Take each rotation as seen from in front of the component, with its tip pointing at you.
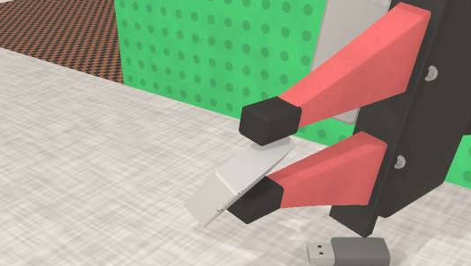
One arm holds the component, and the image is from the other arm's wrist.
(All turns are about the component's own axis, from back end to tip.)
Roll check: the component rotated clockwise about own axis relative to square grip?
Yes
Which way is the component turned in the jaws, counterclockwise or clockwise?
Clockwise
